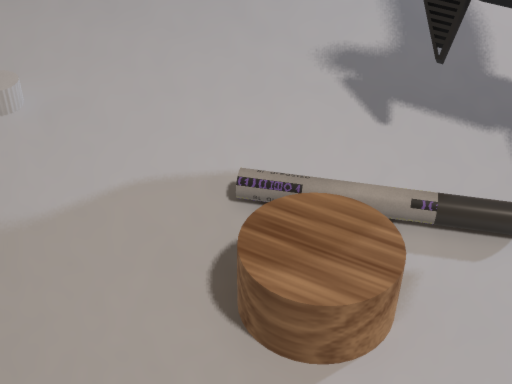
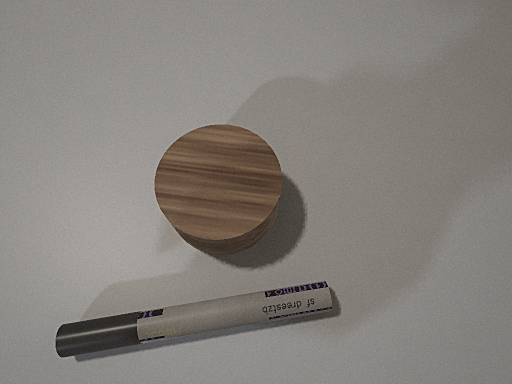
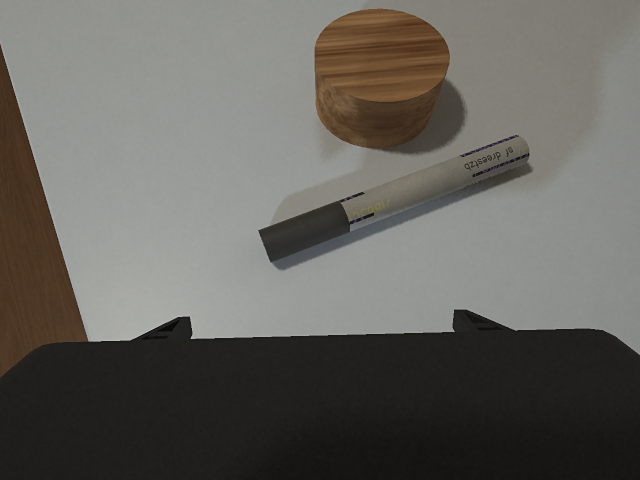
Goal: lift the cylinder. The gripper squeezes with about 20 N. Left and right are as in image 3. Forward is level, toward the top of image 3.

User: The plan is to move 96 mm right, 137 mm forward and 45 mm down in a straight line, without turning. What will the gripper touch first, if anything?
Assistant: The cylinder
